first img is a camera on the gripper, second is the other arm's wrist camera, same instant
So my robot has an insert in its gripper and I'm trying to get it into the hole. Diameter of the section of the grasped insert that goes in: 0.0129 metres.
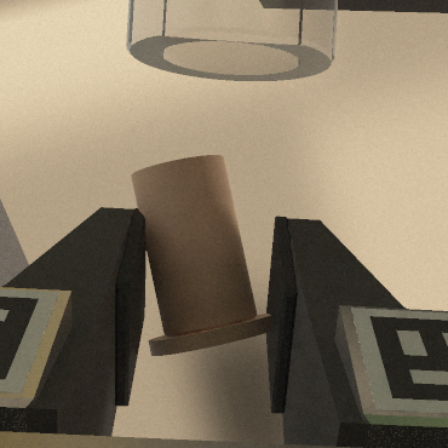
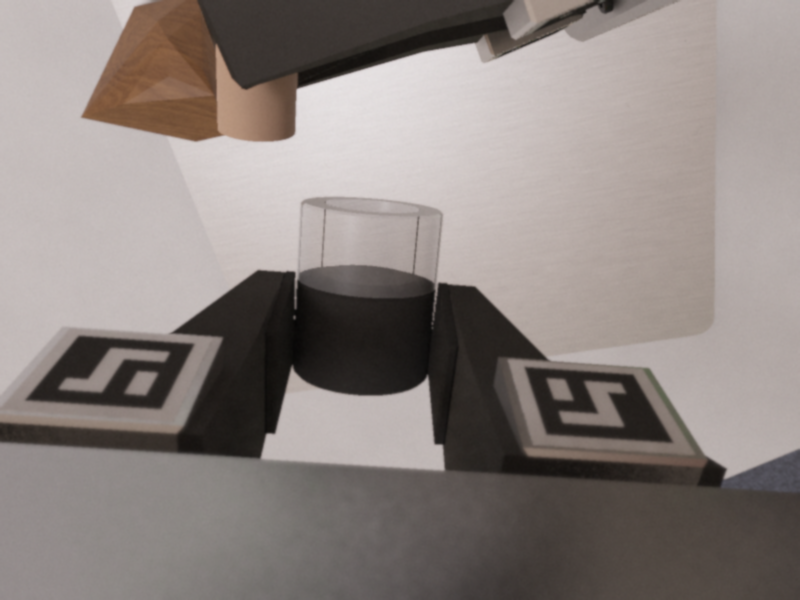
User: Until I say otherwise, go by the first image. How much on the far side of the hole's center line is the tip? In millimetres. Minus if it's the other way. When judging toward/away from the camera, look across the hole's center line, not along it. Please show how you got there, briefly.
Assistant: The first image: tip at (177, 166), hole at (230, 59)
The second image: tip at (257, 130), hole at (372, 205)
Let g be the gap along the axis, d the offset away from the first image's camera, and s the offset to the right in the first image
s ≈ -5.8 mm
In the first image it looks 14.7 mm out along the axis: 0.97 g + 0.23 d + 0.01 s = 14.7
In the second image it looks -20.3 mm across the axis (right is positive): -1.0 d - 0.06 s = -20.3
Solving: g = 10.3 mm, d = 20.6 mm
Answer: +20.6
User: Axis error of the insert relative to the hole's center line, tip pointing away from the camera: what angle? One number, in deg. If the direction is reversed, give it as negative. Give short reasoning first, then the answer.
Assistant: If it were straight, the insert would be seen about 84° from end-on
It's seen about 82° from end-on
Its tail end leans 84 - 82 = 2° towards the camera, so its tip points away from the camera
Answer: +2
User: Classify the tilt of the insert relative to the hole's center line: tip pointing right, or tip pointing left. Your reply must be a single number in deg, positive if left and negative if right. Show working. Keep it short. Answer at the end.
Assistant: Tip at (177, 166)
20 mm back along its center line: (207, 310)
If it were straight, that would be at (168, 313)
The difference has a component of 38.8 px right
At about 7.4 px/mm, that's 38.8 / 7.4 = 5.2 mm
Its tail end leans asin(5.2 / 20) = 15° that way, so its tip points left
Answer: +15
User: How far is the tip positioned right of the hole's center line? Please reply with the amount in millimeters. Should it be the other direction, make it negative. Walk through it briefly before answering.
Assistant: Tip at (177, 166), hole at (230, 59)
Gap along the axis ≈ 10.3 mm
Pushed straight in, it lands at (181, 91)
Its miss has a component of 46.5 px left
Scale that way ≈ 8.05 px/mm
Offset = 46.5 / 8.05 = 5.8 mm
Answer: -5.8
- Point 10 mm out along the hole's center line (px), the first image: (225, 147)
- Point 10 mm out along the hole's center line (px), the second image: (377, 143)
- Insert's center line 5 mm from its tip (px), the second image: (257, 100)
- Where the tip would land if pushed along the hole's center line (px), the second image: (255, 191)
